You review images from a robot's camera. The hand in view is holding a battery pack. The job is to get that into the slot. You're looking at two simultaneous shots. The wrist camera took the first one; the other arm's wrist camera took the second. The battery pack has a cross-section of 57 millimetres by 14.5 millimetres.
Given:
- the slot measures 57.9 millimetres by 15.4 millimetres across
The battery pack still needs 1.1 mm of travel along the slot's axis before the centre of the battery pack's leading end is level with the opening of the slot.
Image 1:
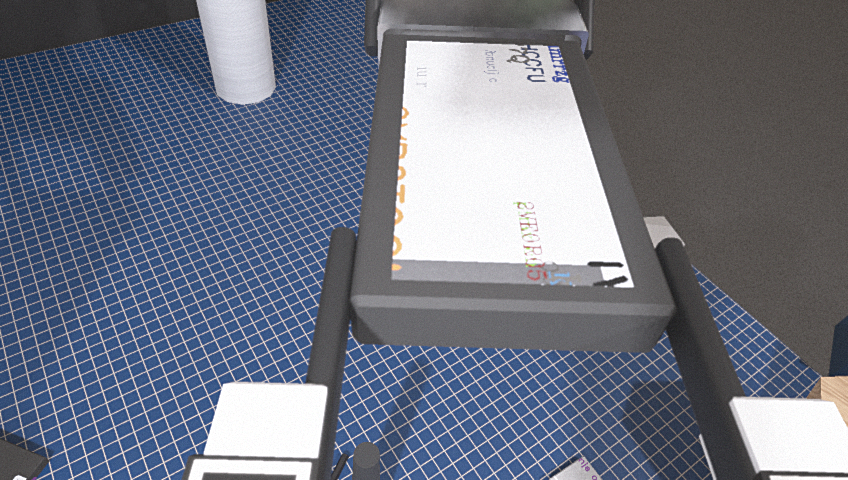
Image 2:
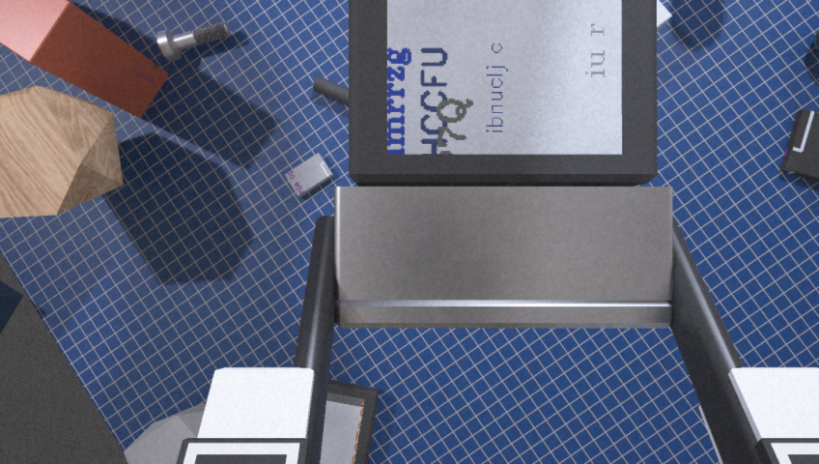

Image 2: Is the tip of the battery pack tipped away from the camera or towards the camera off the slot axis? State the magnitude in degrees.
0°

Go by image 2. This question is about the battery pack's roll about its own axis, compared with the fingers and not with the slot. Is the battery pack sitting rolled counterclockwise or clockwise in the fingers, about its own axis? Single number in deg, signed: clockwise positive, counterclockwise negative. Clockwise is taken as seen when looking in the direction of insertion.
0

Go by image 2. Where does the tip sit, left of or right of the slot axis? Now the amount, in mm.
Right, 0.4 mm
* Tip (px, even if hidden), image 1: [479, 58]
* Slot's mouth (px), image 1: [480, 56]
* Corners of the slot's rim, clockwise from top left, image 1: [382, 28], [583, 35], [571, 83], [383, 76]
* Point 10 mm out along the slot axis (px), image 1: [482, 74]
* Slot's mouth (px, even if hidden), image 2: [495, 191]
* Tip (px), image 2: [497, 185]
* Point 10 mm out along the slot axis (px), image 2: [495, 140]
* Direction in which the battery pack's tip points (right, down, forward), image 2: [0.00, 1.00, -0.01]
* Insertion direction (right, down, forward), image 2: [0.00, 1.00, -0.01]
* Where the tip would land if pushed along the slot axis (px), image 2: [497, 191]
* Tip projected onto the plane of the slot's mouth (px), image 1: [479, 56]
